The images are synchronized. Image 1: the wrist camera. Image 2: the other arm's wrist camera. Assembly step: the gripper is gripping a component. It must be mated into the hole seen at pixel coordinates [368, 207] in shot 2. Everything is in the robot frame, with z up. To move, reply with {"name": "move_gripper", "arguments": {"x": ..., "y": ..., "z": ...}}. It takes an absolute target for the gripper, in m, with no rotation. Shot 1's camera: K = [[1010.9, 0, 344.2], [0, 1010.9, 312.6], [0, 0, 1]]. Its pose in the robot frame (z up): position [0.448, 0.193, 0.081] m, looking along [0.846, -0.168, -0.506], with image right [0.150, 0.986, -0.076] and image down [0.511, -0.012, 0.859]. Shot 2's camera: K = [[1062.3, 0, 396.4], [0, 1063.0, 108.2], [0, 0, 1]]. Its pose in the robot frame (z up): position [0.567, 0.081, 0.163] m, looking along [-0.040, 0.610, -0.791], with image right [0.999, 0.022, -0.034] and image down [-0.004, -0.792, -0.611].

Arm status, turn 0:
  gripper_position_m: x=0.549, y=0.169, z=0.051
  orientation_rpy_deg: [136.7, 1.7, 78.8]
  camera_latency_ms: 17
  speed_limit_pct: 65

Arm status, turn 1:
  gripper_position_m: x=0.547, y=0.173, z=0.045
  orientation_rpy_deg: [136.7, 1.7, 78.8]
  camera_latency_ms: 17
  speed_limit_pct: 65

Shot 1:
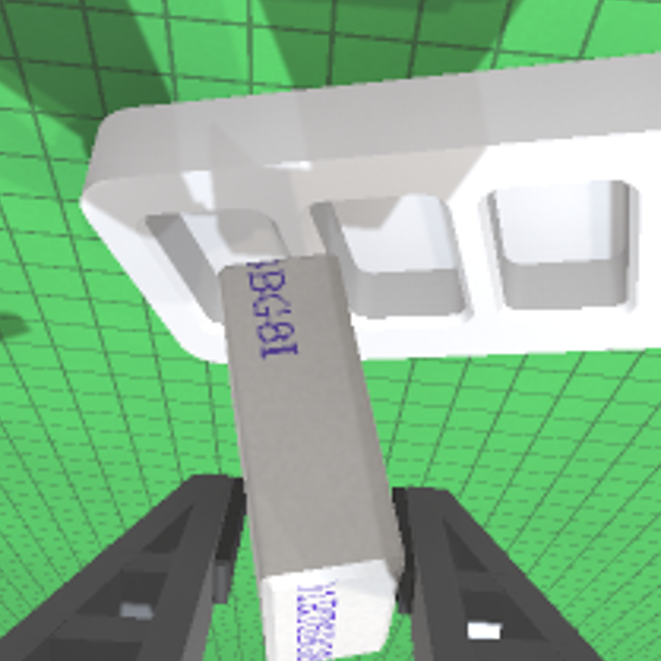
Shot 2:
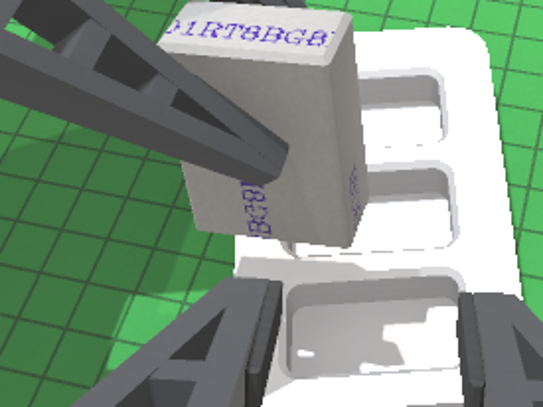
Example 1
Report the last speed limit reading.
65%
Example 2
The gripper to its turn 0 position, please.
{"name": "move_gripper", "arguments": {"x": 0.549, "y": 0.169, "z": 0.051}}
